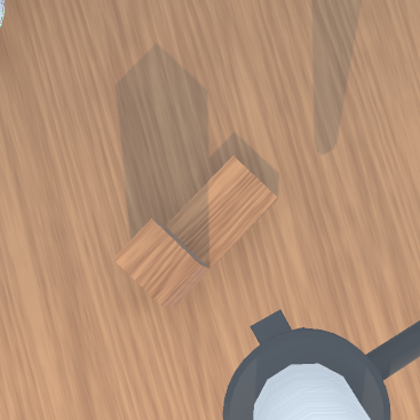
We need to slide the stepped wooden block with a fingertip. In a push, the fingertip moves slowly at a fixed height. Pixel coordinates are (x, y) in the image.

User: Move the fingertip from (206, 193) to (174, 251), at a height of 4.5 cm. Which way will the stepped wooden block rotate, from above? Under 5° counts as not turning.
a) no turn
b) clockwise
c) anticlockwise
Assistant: a

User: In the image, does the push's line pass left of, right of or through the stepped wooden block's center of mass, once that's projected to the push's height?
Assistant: Through it

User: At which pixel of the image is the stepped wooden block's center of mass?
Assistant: (178, 252)

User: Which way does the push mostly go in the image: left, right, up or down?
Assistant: down
